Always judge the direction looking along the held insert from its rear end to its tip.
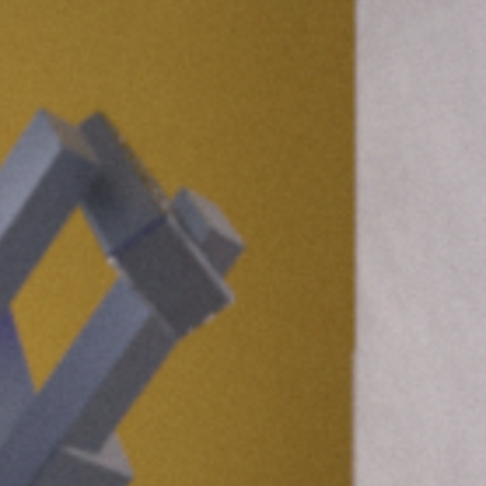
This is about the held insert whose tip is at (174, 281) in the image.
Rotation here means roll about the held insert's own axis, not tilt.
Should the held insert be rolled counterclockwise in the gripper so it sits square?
No
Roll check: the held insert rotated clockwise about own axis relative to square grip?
No
